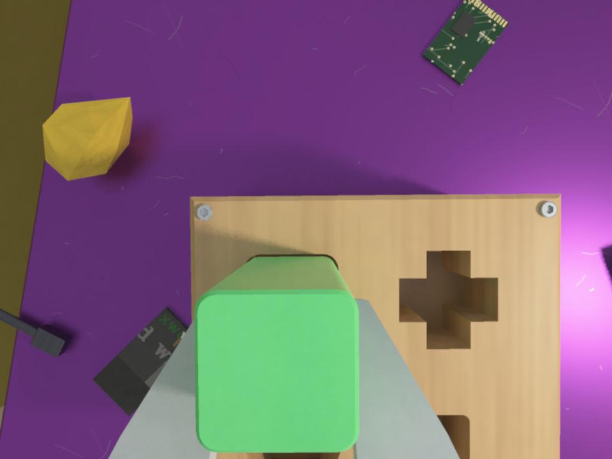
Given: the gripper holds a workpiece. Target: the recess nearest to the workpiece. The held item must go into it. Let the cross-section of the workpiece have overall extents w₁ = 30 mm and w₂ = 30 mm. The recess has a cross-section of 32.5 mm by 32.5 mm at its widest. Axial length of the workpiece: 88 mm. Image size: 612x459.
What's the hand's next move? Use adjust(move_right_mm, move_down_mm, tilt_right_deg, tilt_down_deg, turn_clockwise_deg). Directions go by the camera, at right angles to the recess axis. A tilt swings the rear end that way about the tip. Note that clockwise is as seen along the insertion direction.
adjust(0.0, 0.6, 0, 0, 0)
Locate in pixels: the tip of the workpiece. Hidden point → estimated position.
(291, 300)
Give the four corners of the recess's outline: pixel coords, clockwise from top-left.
(244, 254), (338, 253), (339, 347), (245, 348)
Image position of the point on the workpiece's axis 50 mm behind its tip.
(285, 329)
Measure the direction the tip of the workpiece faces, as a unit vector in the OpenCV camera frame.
[0.01, -0.03, 1.00]
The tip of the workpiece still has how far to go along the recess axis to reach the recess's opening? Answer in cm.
Unclear when looking along the axis: roughly 0.00 to 0.80 cm. A side view would settle it.
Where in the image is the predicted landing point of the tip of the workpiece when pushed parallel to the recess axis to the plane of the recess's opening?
(291, 299)
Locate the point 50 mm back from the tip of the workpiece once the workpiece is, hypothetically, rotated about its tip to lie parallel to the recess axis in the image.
(286, 329)
